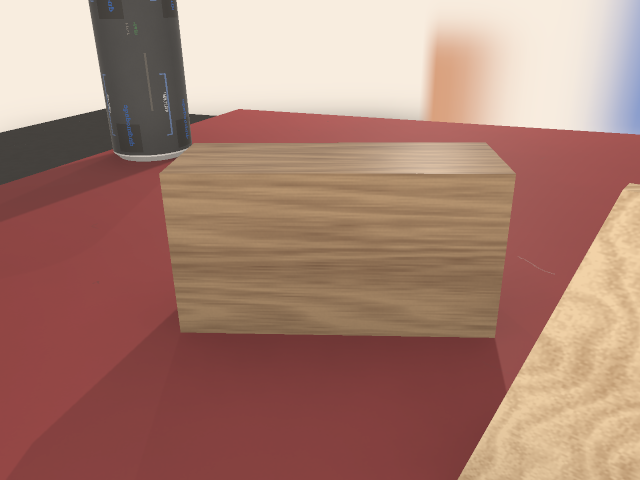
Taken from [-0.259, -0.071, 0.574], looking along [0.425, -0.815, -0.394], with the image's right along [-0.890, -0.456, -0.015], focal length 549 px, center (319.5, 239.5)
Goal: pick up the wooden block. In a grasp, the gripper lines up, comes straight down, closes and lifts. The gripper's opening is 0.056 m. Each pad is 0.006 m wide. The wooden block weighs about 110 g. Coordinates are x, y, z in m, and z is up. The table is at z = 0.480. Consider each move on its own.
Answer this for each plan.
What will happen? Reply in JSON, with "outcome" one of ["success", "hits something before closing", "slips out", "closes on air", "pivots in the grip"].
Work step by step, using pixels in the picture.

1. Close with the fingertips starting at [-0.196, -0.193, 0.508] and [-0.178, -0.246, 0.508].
Open fingertips: [323, 265] and [343, 199]
Their height above the table: 0.028 m
Way in: clear.
The fingers overlap it by 0.024 m from their tips.
Width at the pads: 0.036 m
Once gripped, the pads press on it about 5° from head-on.
Weight: about 110 g
Center of mass: [336, 235], 0.002 m horizontally from the middle of where it's gripped
The pads can hold that.
Answer: {"outcome": "success"}

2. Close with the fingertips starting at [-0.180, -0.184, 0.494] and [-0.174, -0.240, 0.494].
Open fingertips: [258, 308] and [328, 236]
Their height above the table: 0.014 m
Way in: clear.
The fingers overlap it by 0.037 m from their tips.
Width at the pads: 0.039 m
Once gripped, the pads press on it about 20° from head-on.
Weight: about 110 g
Center of mass: [336, 235], 0.013 m horizontally from the middle of where it's gripped
The pads can hold that.
Answer: {"outcome": "success"}

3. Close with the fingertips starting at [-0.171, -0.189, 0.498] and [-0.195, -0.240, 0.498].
Open fingertips: [243, 283] and [381, 236]
Their height above the table: 0.018 m
Way in: a finger hits the wooden block at [390, 145].
Answer: {"outcome": "hits something before closing"}
